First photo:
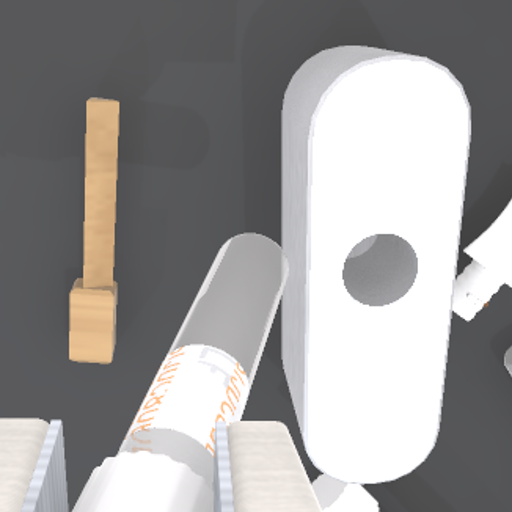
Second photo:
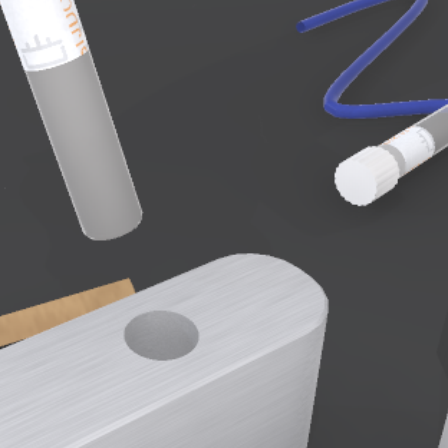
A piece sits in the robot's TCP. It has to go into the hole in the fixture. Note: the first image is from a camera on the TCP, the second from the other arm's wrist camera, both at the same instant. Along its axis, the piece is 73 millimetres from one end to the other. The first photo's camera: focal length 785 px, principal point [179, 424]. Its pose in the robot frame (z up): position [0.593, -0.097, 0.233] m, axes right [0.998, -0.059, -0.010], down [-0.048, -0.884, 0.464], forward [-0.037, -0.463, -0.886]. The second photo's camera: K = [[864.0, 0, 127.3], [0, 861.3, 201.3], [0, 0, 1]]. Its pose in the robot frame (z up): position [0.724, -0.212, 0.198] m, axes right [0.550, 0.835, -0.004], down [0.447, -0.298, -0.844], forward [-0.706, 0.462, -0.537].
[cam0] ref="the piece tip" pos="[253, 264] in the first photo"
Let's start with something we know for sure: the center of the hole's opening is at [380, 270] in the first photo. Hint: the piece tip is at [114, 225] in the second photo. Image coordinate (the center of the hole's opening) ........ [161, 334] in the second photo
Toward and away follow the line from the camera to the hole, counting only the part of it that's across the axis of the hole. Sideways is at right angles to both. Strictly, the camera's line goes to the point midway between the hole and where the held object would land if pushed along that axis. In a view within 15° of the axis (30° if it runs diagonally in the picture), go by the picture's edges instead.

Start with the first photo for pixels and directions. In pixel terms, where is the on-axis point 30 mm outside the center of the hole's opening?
[423, 329]
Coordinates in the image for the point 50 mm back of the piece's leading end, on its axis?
[177, 447]
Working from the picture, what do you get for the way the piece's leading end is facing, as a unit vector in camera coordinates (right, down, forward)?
[0.26, -0.60, 0.75]
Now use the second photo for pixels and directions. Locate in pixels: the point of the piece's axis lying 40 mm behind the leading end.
[49, 37]
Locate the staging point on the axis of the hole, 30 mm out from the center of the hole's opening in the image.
[164, 196]
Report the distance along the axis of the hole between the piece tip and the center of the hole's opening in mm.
8.9 mm
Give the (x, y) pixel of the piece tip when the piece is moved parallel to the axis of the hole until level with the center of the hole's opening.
[114, 261]
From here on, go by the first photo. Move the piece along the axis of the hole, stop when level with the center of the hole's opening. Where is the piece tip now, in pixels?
[249, 250]
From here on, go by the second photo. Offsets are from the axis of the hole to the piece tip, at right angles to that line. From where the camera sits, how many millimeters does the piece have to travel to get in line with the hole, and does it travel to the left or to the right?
9.1 mm, to the right
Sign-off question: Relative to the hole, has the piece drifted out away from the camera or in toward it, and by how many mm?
Out away from the camera, 22.5 mm
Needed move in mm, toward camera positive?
22.5 mm
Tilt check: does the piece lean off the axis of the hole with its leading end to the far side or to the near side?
near side
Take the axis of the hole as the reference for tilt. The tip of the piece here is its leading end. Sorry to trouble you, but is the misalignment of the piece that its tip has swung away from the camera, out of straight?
No
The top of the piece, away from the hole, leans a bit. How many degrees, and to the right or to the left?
17° to the left
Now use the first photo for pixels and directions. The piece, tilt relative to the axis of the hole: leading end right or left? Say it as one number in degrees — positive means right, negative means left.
+18
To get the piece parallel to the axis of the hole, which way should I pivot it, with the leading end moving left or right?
left
